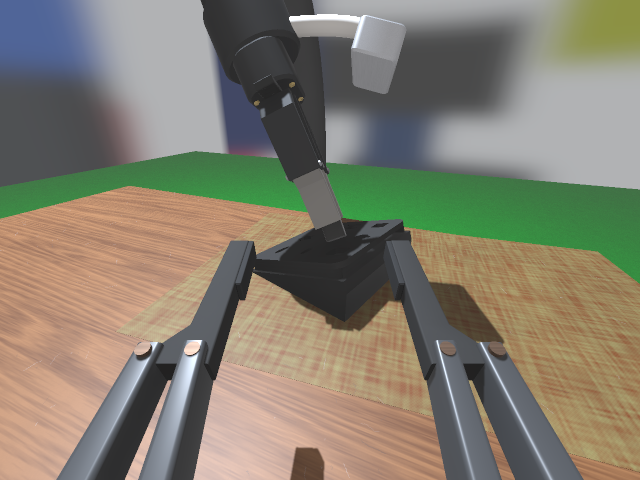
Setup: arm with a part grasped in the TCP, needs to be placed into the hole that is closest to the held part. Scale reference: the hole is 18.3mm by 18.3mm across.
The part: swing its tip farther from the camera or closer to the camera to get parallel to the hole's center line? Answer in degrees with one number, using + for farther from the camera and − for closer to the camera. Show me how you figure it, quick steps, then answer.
If it were straight, the part would be seen about 75° from end-on
It's seen about 94° from end-on
Its rear end leans 94 - 75 = 19° farther from the camera, so its tip points closer to the camera
So: 19
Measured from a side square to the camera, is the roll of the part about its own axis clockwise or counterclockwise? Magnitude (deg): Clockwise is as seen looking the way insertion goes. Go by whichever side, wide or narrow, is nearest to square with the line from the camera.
Clockwise, 6 deg
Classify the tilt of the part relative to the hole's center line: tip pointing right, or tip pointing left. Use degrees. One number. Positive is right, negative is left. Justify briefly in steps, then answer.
Tip at (336, 238)
10 mm back along its center line: (333, 228)
If it were straight, that would be at (334, 228)
The difference has a component of 1.2 px left
At about 1.12 px/mm, that's 1.2 / 1.12 = 1.1 mm
Its rear end leans asin(1.1 / 10) = 6° that way, so its tip points right
So: 6
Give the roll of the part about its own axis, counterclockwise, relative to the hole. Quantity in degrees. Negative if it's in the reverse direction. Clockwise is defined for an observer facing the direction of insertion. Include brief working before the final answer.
Across its tip, its midline runs from (327, 241) to (346, 235)
Matched to the hole, that would run from (330, 241) to (343, 235)
So it's rolled about 34° counterclockwise
So: 34
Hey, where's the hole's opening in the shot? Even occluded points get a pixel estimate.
(337, 251)
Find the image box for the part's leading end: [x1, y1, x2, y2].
[326, 235, 346, 242]
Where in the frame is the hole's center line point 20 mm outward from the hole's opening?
(333, 229)
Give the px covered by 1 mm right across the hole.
1.1
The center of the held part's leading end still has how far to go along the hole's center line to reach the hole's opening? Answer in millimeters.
10.0 mm
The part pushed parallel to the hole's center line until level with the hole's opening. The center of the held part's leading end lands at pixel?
(339, 249)
